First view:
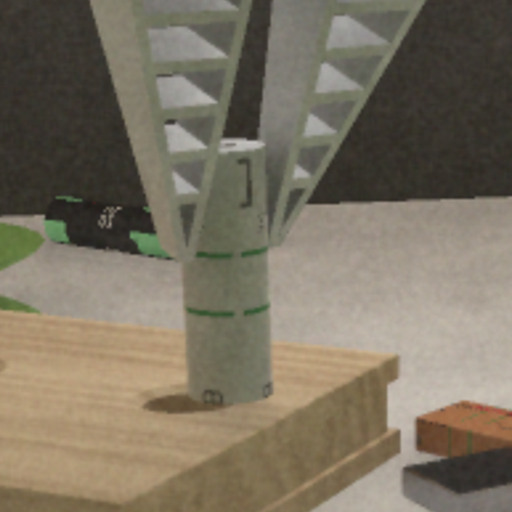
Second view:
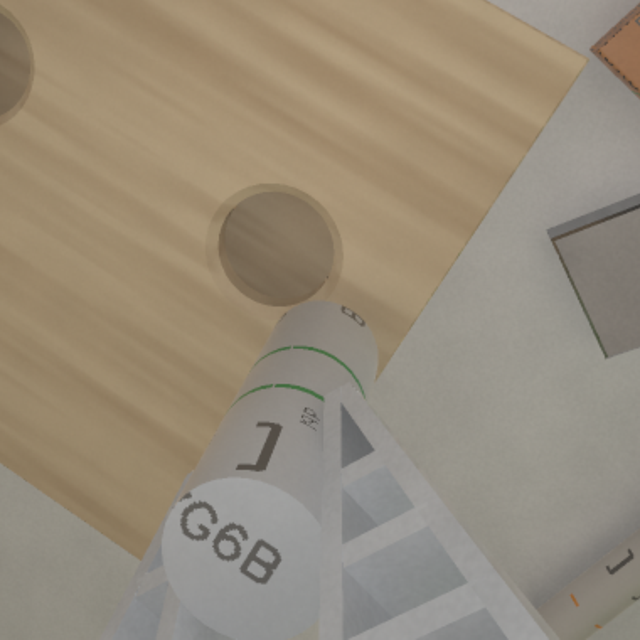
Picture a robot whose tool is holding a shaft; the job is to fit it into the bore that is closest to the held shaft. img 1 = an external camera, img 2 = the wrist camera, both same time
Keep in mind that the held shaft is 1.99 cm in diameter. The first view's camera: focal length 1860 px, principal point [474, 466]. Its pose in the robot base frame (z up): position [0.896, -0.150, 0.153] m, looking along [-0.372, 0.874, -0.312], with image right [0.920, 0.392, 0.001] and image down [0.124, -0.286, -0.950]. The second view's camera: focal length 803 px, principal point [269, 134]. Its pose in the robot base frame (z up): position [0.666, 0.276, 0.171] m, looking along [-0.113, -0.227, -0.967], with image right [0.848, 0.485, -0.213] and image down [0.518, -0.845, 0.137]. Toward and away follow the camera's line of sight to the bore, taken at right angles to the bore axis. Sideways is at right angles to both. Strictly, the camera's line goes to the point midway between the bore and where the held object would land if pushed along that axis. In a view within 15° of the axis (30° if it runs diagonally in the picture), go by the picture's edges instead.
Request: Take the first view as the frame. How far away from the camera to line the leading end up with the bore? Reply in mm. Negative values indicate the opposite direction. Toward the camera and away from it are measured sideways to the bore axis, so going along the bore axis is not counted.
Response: 16.9
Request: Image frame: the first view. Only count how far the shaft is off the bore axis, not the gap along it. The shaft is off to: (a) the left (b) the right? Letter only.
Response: b
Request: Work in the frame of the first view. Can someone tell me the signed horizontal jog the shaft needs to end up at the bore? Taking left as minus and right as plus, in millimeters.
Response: -10.0 mm
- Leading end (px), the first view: [230, 392]
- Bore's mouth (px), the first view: [188, 398]
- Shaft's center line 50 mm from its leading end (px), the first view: [221, 179]
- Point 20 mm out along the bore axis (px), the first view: [184, 318]
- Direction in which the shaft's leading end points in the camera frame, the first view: [0.00, 0.95, 0.31]
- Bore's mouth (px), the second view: [273, 252]
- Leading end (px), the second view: [323, 353]
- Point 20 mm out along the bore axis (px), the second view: [247, 286]
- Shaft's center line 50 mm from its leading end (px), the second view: [261, 519]
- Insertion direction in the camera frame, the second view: [0.21, -0.14, 0.97]
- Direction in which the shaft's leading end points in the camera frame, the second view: [0.21, -0.14, 0.97]
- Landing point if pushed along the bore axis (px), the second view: [327, 341]
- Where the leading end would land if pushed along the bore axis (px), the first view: [231, 416]
